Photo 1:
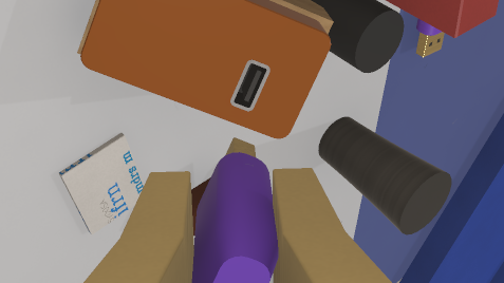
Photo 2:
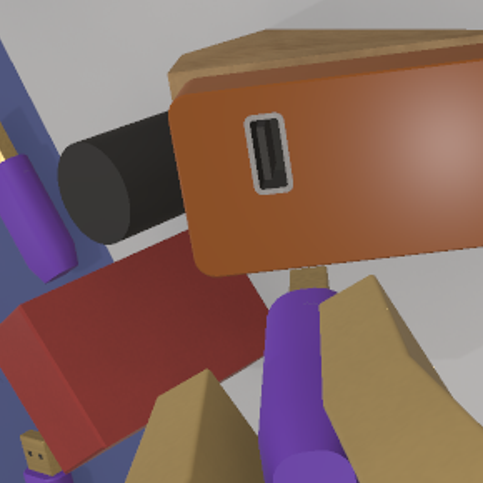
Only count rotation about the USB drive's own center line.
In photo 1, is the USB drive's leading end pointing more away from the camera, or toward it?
Away

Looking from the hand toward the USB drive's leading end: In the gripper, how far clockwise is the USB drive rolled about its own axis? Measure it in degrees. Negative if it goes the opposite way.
25
